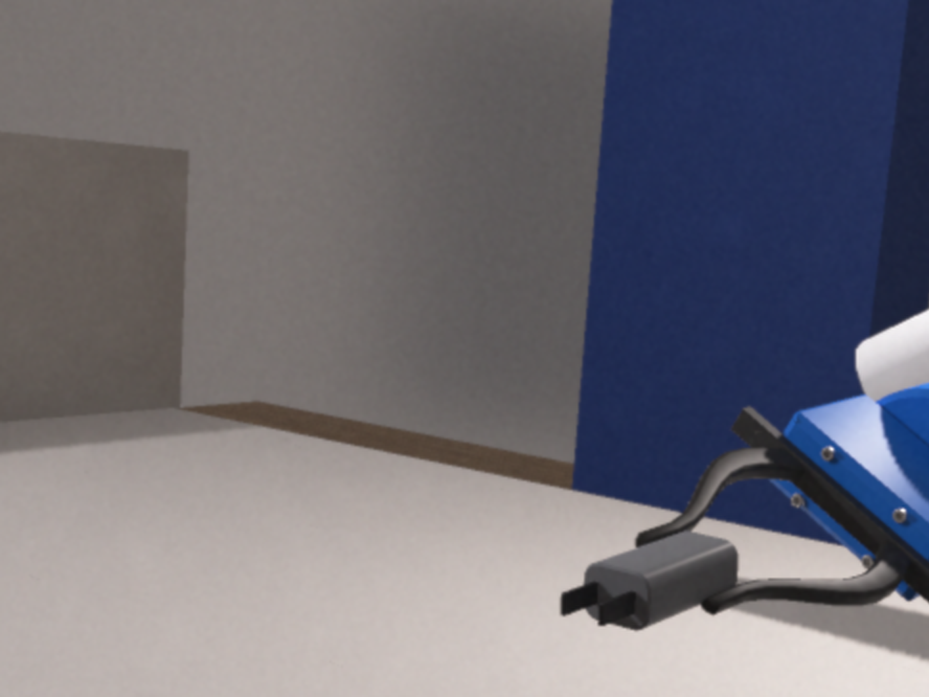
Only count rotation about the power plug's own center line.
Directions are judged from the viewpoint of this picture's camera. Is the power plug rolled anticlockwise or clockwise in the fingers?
anticlockwise
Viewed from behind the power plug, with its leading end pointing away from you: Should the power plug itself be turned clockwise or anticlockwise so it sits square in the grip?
anticlockwise
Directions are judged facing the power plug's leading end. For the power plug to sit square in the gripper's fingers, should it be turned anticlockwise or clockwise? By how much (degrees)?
29 degrees clockwise
